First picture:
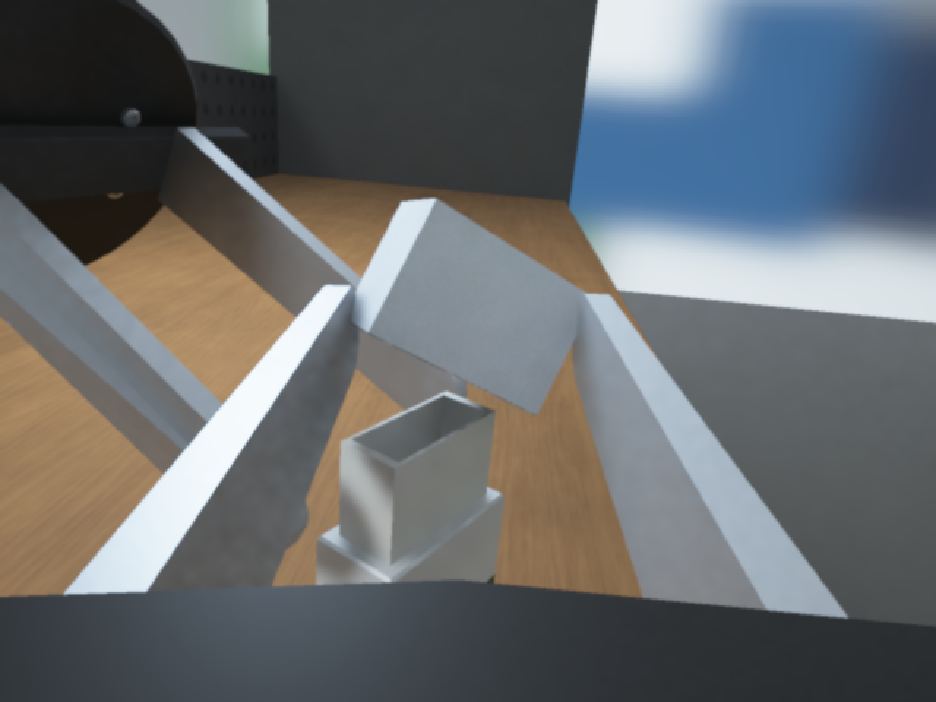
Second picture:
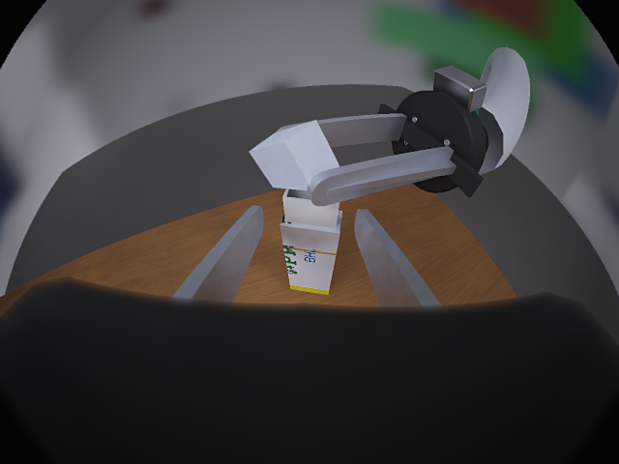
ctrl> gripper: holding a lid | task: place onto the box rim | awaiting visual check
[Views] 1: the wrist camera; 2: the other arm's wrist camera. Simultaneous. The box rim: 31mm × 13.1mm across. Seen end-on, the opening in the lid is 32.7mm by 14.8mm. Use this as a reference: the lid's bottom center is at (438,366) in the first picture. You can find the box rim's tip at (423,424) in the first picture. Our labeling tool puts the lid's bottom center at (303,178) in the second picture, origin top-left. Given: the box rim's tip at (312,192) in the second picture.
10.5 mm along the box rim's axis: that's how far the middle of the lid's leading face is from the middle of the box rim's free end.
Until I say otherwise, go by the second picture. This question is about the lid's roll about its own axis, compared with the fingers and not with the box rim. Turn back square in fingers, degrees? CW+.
+26°
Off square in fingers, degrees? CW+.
-26°
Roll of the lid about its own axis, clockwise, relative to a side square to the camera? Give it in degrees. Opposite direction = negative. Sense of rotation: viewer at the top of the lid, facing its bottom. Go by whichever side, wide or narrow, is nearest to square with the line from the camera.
-30
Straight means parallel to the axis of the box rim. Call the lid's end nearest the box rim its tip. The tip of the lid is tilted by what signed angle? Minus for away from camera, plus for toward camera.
+13°
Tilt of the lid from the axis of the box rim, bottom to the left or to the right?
right
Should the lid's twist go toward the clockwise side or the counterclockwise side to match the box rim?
counterclockwise
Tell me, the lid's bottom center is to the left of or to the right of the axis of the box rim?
left
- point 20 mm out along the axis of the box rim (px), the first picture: (430,327)
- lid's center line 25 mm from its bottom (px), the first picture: (496,252)
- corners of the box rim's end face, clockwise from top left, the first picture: (340,441), (446,391), (495,410), (395,468)
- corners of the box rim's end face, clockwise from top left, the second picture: (288,182), (340,188), (339,204), (282,197)
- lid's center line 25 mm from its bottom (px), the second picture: (279,137)
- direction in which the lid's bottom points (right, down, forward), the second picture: [0.46, 0.70, 0.54]
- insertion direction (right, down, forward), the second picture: [-0.01, 0.64, 0.77]
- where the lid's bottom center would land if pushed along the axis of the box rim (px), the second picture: (303,193)
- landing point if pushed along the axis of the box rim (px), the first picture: (435,415)
